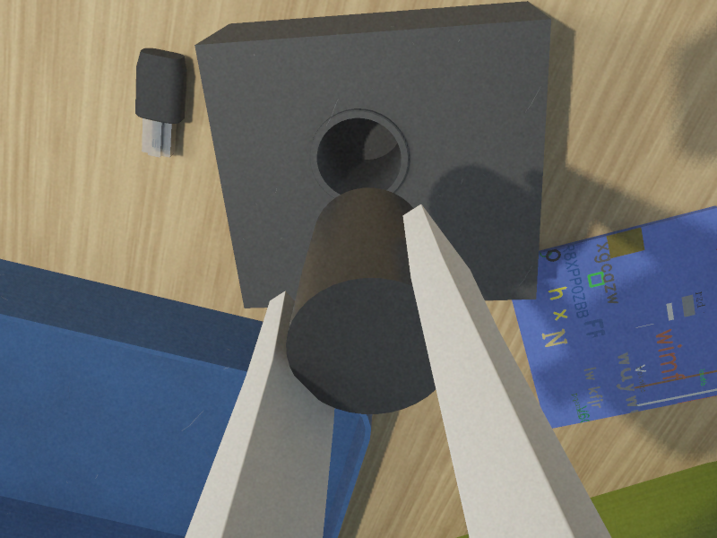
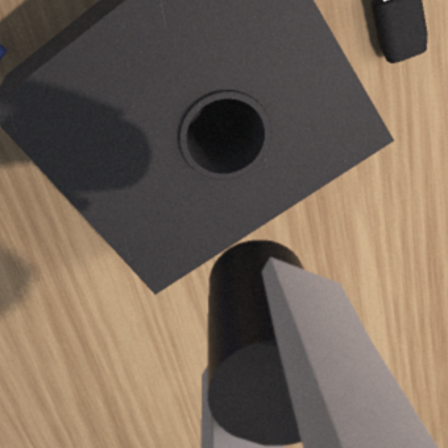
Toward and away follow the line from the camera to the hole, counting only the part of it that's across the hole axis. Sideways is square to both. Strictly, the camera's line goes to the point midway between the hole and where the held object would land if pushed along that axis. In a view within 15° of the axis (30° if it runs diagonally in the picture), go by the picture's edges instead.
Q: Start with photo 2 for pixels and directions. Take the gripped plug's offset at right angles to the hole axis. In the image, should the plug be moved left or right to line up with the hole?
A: Right
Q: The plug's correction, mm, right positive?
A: 6 mm
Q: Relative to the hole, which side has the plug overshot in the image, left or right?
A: Left
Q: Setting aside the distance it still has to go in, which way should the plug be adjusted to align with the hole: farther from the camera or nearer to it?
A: Nearer
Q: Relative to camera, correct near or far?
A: Near
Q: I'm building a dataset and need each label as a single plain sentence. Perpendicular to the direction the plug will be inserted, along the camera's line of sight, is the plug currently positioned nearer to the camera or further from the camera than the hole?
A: It is positioned further from the camera.
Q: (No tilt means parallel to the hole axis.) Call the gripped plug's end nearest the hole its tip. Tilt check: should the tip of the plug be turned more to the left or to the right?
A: left
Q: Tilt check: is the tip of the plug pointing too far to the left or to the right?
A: right
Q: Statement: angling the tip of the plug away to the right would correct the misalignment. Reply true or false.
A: false
